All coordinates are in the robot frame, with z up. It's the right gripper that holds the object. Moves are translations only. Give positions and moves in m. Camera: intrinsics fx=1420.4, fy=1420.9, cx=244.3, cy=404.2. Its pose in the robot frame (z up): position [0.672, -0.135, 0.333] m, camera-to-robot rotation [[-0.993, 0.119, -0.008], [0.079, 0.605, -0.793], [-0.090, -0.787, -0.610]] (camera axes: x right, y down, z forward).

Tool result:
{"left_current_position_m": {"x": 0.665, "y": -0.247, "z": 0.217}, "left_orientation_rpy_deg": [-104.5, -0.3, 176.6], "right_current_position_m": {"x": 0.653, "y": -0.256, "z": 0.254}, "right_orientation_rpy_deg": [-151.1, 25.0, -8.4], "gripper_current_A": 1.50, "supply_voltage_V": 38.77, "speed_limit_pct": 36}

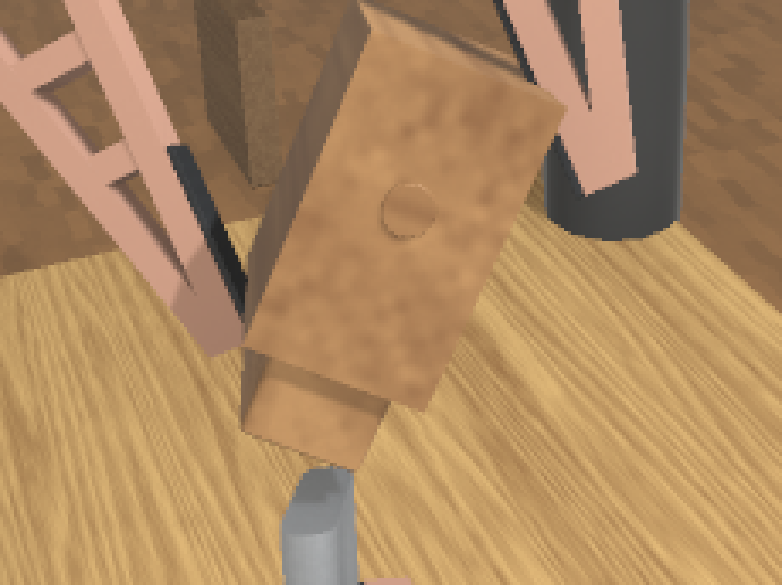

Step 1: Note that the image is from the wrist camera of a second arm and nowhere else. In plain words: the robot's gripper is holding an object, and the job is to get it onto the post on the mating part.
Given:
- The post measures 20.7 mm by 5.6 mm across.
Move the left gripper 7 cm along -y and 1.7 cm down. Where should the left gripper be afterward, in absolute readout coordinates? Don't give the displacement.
{"x": 0.665, "y": -0.317, "z": 0.200}

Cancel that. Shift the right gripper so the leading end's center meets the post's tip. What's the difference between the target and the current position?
{"x": -0.001, "y": 0.011, "z": -0.004}
